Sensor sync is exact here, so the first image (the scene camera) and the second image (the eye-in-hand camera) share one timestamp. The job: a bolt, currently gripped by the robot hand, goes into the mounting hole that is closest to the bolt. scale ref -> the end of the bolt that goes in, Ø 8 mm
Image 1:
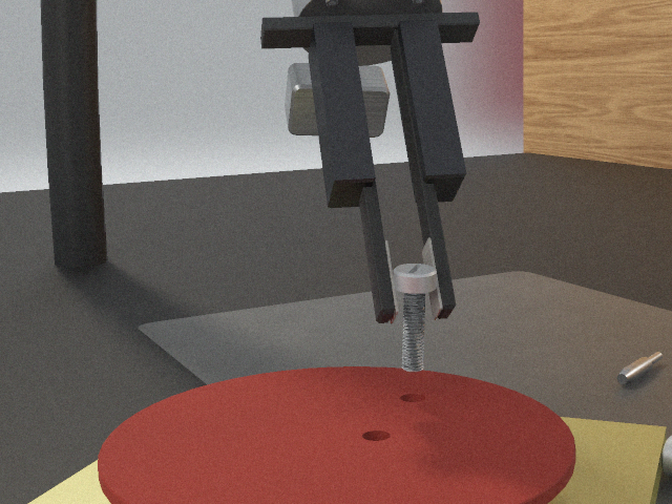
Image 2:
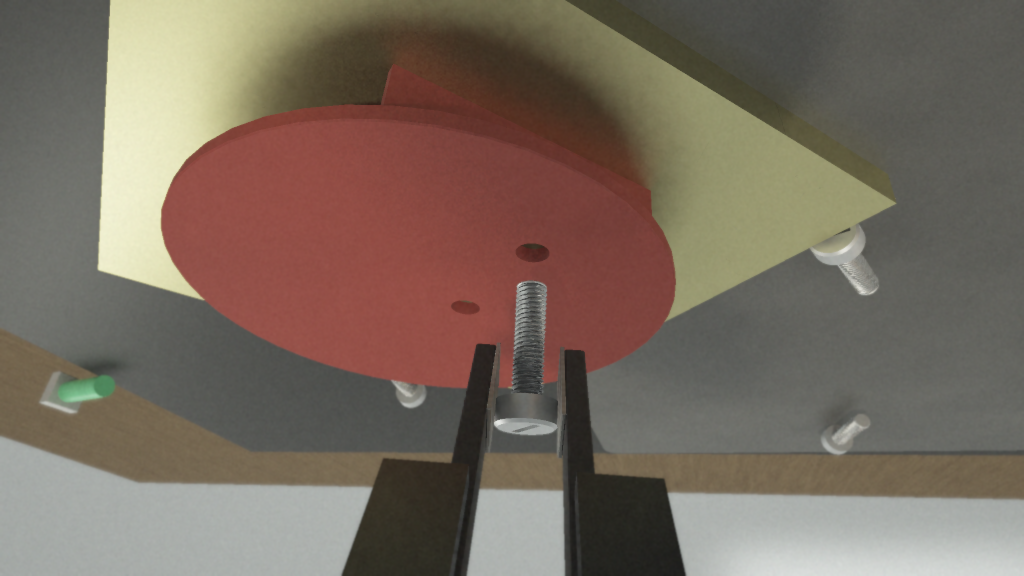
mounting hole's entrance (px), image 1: (412, 397)
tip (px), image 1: (412, 368)
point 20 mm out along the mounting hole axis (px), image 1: (411, 344)
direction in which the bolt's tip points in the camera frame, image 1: [0.00, 0.96, 0.27]
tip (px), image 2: (531, 286)
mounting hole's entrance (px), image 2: (532, 253)
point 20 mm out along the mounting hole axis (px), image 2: (528, 318)
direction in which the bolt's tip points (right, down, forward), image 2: [0.05, -0.91, 0.41]
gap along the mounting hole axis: 10.8 mm
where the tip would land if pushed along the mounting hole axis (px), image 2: (534, 251)
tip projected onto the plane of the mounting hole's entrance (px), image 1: (413, 397)
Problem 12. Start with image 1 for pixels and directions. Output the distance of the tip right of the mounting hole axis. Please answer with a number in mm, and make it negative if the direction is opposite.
0.3
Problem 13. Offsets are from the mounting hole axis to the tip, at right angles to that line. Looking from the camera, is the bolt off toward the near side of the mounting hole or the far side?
Far side
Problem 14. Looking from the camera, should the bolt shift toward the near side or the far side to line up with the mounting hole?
Near side
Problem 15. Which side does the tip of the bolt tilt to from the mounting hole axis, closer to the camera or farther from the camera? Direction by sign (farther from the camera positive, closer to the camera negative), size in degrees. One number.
5
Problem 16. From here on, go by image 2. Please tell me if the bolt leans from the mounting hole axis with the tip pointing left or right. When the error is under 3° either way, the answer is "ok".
ok
